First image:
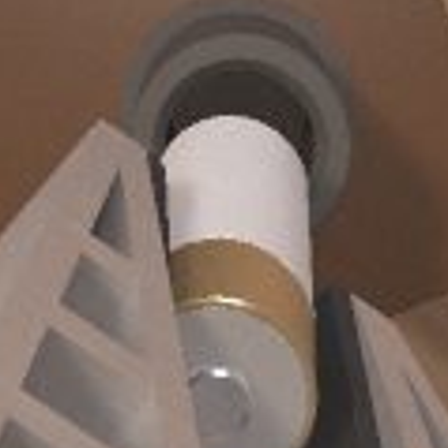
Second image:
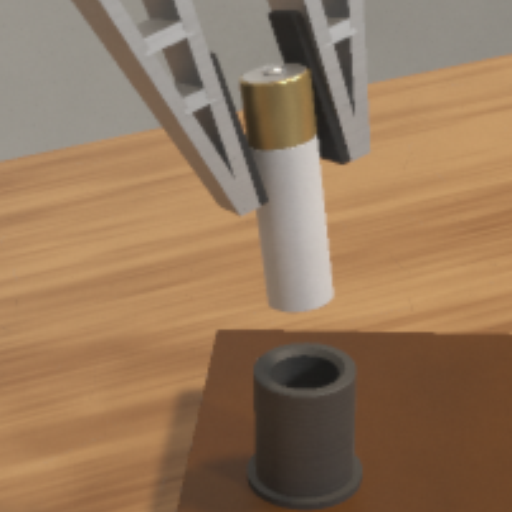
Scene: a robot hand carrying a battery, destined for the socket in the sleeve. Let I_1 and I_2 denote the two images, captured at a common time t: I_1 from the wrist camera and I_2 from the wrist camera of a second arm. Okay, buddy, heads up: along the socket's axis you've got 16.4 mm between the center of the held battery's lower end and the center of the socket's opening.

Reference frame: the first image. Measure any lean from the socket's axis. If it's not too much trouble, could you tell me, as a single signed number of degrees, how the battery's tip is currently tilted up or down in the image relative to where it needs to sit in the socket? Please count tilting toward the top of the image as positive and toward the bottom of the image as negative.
+7.5°
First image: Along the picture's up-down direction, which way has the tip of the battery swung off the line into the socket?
Upward
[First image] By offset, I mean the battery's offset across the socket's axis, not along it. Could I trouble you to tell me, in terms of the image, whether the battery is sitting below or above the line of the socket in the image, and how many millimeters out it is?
Below, 2 mm
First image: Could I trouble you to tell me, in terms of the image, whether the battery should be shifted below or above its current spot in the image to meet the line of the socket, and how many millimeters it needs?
Above, 2 mm
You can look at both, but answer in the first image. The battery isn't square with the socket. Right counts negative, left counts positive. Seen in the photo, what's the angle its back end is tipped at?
1.6°
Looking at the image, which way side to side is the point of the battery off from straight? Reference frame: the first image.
Right
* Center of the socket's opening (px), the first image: (240, 147)
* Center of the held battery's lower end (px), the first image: (231, 189)
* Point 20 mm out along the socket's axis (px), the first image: (242, 178)
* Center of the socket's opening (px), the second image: (304, 367)
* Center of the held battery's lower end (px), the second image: (300, 299)
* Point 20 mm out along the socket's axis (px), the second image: (304, 288)
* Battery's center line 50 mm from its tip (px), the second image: (274, 72)
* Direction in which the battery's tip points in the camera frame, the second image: [0.18, 0.86, 0.47]
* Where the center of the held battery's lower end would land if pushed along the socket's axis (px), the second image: (300, 364)
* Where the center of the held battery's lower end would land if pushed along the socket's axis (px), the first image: (229, 162)
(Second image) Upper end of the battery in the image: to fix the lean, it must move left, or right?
right
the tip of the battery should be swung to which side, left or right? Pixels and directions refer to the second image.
left
